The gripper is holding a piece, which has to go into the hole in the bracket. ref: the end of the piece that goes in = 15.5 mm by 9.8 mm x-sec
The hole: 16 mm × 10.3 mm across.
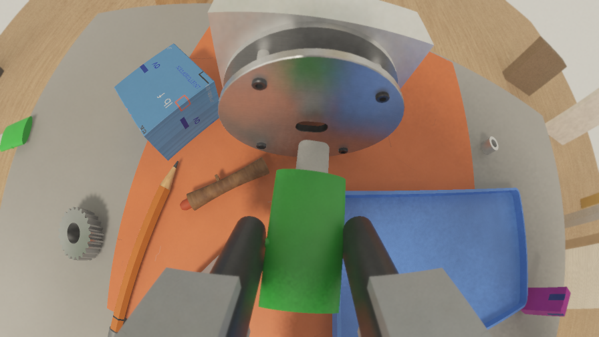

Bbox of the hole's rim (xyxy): [296, 121, 327, 132]
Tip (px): (313, 145)
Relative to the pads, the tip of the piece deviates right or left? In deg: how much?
5° right
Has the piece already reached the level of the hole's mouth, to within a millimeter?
No
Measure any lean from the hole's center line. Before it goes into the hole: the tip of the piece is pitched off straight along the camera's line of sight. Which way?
Away from the lens
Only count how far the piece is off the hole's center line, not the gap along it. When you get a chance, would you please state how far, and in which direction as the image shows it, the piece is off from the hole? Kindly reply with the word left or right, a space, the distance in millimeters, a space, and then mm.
right 1 mm
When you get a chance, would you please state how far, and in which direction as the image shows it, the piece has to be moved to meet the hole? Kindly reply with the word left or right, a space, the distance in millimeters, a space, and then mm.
left 1 mm
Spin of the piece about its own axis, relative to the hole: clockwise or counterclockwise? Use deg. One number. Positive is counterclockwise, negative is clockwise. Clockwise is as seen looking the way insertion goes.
1
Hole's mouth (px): (311, 127)
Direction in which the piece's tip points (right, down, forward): [0.09, -0.89, 0.44]
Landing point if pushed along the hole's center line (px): (313, 129)
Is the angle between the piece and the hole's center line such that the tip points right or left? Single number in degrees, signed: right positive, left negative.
5
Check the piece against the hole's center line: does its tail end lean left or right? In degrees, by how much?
5° left
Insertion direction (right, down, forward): [0.00, -0.95, 0.32]
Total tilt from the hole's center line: 9°
